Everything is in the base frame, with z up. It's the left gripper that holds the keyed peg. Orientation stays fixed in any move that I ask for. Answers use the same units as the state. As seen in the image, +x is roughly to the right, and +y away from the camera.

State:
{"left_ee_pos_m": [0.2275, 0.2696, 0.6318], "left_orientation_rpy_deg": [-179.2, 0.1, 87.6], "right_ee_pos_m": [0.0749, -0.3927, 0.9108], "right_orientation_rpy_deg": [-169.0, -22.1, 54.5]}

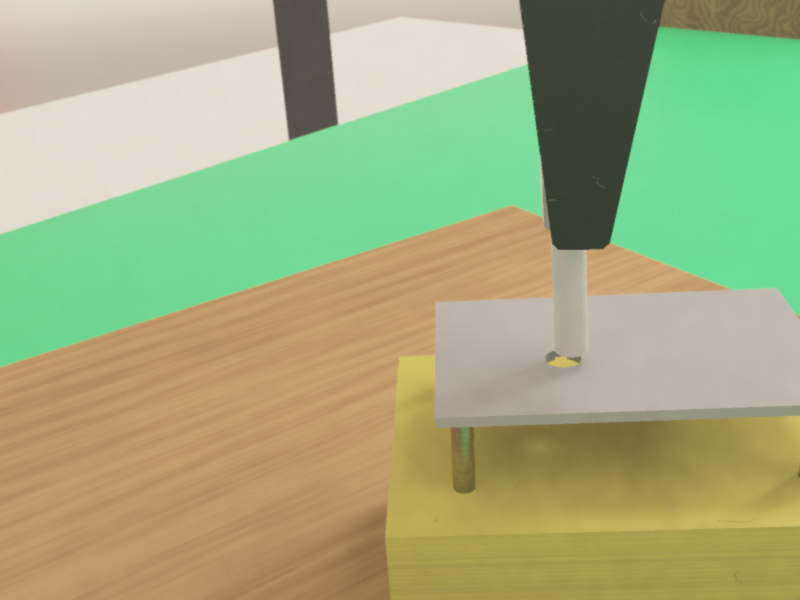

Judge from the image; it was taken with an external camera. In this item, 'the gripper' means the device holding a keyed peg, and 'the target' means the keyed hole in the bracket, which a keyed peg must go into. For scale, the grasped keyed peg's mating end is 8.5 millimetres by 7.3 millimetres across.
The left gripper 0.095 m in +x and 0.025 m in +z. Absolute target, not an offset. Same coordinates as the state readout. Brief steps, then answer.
Now at [0.2275, 0.2696, 0.6318]
Move by [0.0950, 0.0000, 0.0250]
x: 0.2275 + 0.0950 = 0.3225
y: 0.2696 + 0.0000 = 0.2696
z: 0.6318 + 0.0250 = 0.6568
Answer: [0.3225, 0.2696, 0.6568]
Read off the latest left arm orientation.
[-179.2, 0.1, 87.6]
